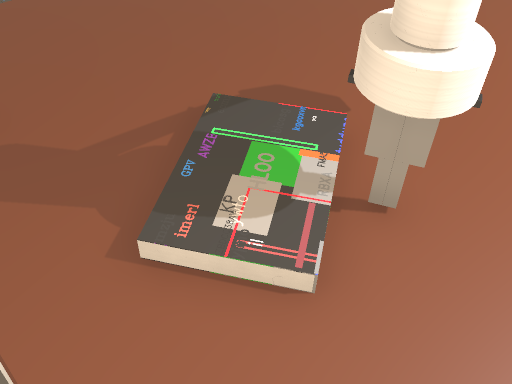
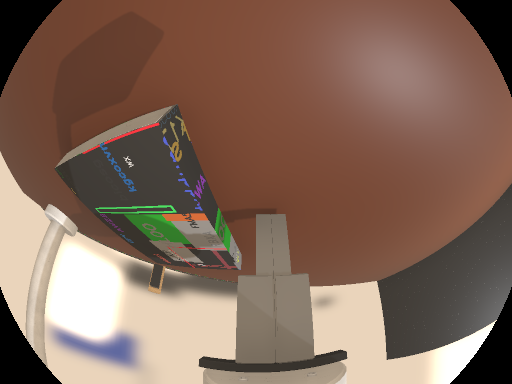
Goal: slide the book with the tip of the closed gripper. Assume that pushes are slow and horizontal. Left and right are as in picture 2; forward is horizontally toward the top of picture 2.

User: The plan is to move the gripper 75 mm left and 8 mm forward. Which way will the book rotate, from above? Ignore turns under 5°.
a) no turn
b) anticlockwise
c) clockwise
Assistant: b

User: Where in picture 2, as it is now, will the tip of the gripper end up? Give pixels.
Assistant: [176, 209]

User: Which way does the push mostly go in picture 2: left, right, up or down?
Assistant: left

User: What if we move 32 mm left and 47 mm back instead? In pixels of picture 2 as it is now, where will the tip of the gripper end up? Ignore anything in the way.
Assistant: [235, 241]

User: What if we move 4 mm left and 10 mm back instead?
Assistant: [265, 223]
